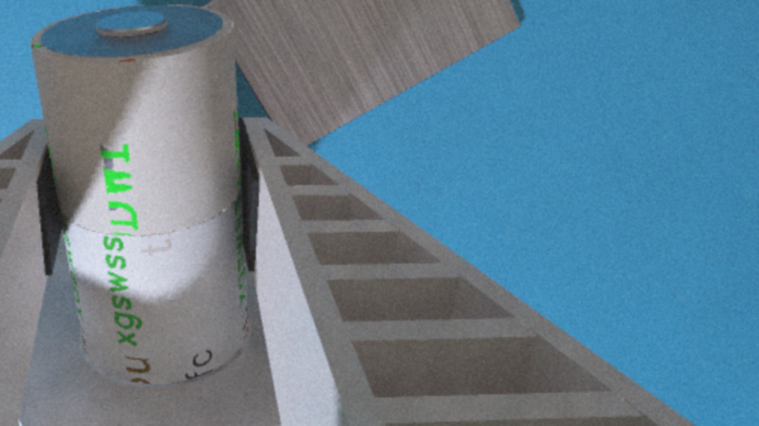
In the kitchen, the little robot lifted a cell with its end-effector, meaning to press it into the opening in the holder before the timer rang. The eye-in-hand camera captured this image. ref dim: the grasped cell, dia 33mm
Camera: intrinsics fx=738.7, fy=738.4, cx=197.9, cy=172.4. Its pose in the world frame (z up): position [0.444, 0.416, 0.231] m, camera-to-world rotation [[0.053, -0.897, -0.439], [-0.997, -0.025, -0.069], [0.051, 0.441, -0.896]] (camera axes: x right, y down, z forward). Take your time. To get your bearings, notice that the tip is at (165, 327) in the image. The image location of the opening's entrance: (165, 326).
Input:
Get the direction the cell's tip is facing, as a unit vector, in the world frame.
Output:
[-0.99, -0.12, 0.00]
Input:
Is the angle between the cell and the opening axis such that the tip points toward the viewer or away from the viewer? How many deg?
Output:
0 degrees
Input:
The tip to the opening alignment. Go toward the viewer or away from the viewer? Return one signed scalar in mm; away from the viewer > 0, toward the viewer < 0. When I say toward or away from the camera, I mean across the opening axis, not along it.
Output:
1
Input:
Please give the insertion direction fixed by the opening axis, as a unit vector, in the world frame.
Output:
[-0.99, -0.12, 0.00]
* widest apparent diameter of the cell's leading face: 166 px
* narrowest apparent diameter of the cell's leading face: 104 px
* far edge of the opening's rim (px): (160, 277)
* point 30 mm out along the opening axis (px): (152, 194)
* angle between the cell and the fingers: 90 degrees
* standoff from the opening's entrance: 0 mm
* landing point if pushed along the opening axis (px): (165, 328)
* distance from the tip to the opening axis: 1 mm
